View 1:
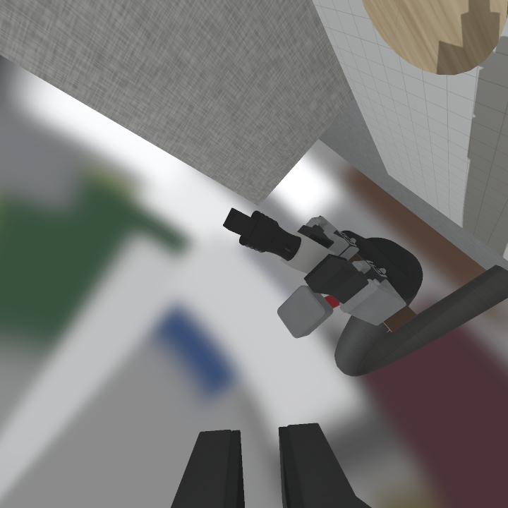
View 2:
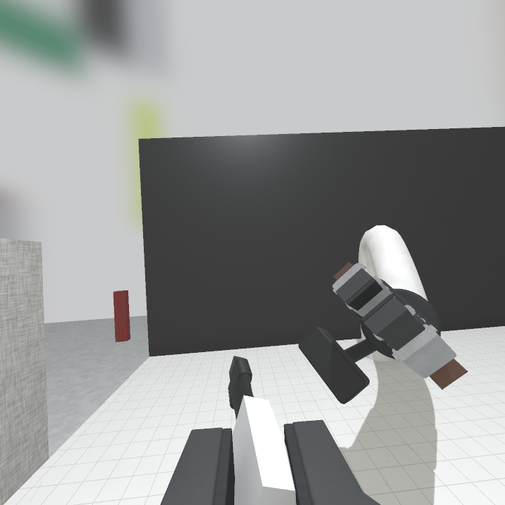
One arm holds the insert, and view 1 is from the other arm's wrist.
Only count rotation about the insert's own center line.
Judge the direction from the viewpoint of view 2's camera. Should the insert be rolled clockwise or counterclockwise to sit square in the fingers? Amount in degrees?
counterclockwise, 20°

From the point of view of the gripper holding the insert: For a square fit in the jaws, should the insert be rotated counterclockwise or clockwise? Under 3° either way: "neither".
counterclockwise

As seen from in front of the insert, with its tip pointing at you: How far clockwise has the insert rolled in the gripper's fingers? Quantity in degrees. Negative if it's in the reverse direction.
-20
